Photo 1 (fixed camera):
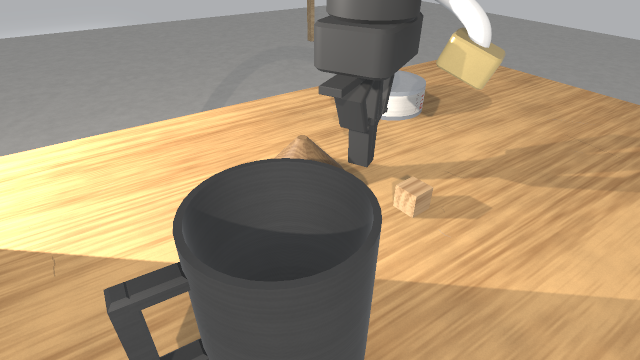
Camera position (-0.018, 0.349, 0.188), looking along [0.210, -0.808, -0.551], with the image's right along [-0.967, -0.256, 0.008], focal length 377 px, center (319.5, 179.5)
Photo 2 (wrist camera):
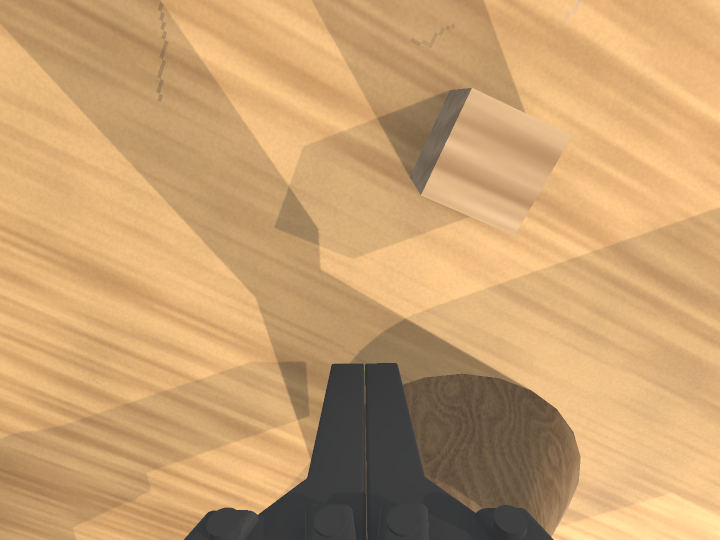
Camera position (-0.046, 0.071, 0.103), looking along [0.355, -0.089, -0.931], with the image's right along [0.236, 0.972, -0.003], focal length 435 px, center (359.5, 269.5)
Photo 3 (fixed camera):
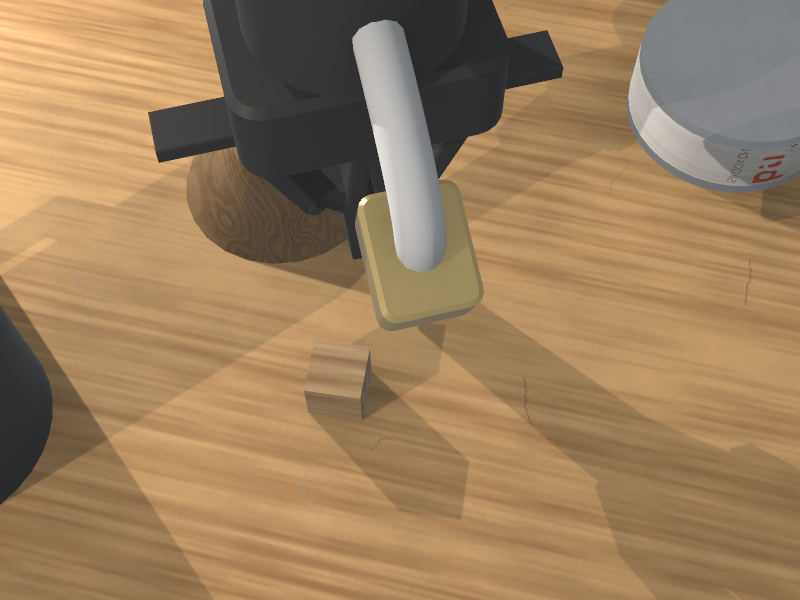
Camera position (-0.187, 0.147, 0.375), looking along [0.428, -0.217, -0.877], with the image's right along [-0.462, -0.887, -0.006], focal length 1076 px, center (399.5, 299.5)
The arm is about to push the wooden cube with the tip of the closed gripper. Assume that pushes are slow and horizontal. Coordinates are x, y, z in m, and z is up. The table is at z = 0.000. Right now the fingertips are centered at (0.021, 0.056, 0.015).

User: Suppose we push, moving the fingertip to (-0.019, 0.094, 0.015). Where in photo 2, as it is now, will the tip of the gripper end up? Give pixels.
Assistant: (500, 205)

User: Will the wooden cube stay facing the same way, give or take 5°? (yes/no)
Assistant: no

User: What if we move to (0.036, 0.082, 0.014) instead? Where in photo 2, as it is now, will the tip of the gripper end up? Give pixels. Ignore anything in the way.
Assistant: (479, 420)

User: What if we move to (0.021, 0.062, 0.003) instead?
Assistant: (389, 361)
